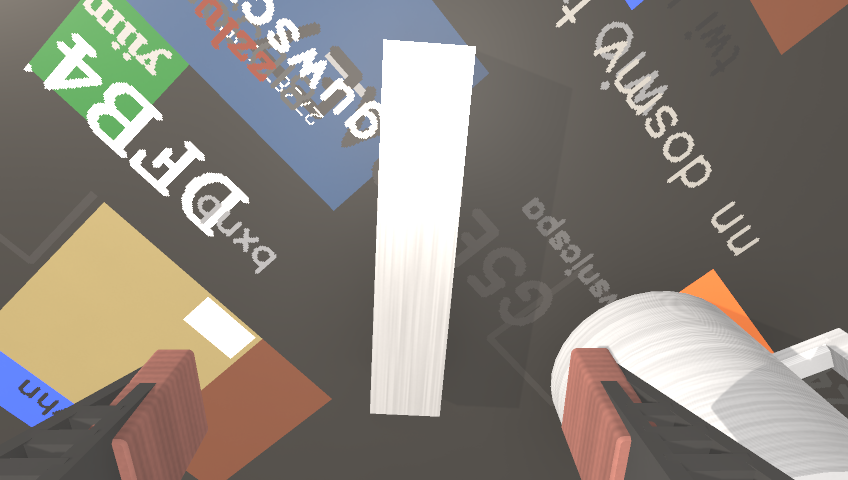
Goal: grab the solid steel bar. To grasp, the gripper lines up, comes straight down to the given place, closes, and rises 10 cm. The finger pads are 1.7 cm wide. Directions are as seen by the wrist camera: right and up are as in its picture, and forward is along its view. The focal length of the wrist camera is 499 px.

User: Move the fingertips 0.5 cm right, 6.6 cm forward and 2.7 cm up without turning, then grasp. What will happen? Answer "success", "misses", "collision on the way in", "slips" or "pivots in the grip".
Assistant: misses

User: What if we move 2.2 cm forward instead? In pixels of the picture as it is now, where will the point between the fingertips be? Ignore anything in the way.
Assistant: (391, 363)

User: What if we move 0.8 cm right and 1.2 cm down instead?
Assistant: (425, 450)
